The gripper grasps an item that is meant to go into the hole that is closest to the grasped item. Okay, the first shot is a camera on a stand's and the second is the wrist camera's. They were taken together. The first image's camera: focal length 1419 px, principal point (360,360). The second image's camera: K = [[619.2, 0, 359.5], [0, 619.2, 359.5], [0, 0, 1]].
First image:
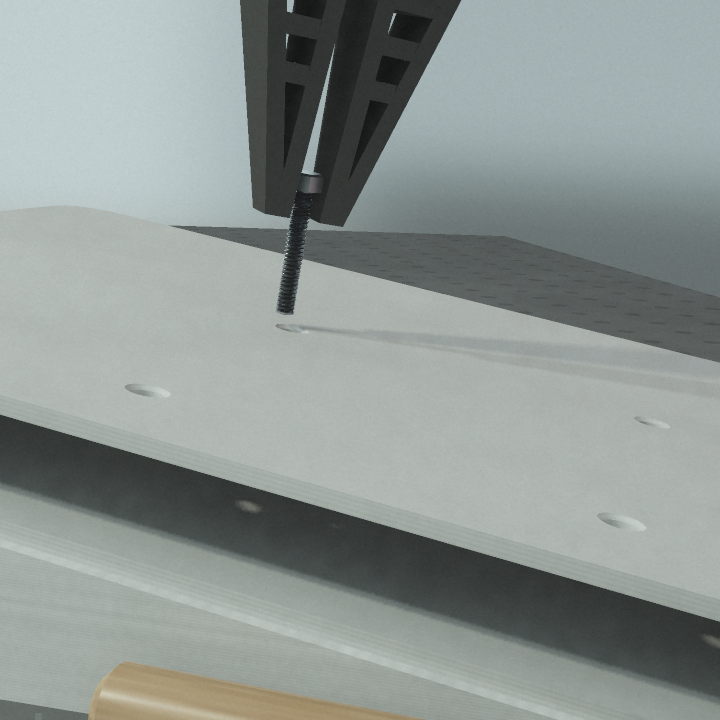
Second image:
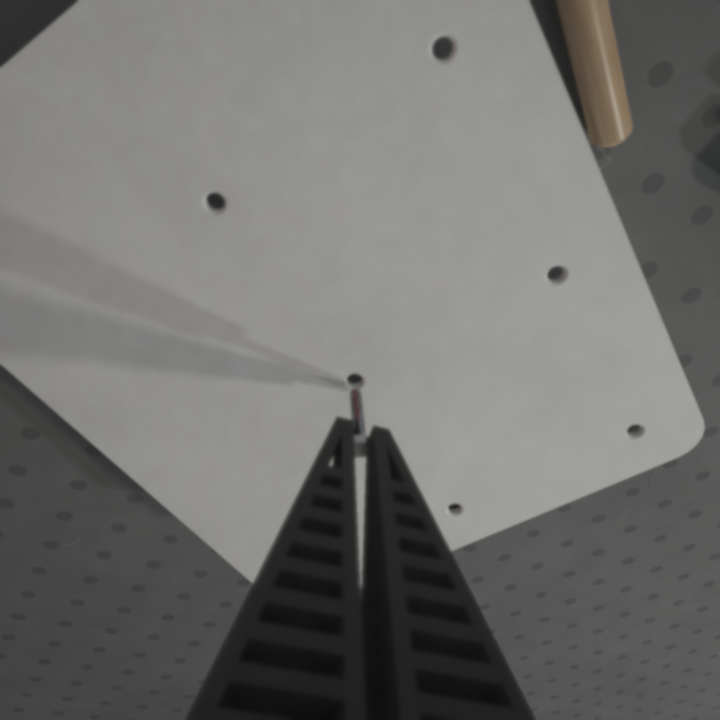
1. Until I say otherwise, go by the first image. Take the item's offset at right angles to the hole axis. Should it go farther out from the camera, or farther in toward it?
Farther in toward the camera, 1.4 mm.
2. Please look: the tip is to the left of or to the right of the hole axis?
Left
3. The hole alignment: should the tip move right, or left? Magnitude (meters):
Right, 0.0016 m
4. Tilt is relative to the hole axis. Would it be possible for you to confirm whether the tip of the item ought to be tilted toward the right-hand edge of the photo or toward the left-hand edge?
It ought to be tilted toward the left-hand edge.
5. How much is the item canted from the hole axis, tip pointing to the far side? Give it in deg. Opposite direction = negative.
1
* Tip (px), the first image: (284,312)
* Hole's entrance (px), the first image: (292,328)
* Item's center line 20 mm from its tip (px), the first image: (305,180)
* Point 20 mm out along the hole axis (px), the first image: (319,196)
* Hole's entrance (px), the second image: (354,381)
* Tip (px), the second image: (355,392)
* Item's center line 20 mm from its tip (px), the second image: (360,446)
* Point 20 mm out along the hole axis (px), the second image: (354,433)
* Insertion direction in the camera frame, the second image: [-0.01, -0.55, 0.84]
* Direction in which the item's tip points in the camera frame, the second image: [-0.06, -0.55, 0.83]
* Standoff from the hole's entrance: 0.0019 m
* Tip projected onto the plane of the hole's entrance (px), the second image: (355,388)
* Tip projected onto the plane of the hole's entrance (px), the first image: (282,324)
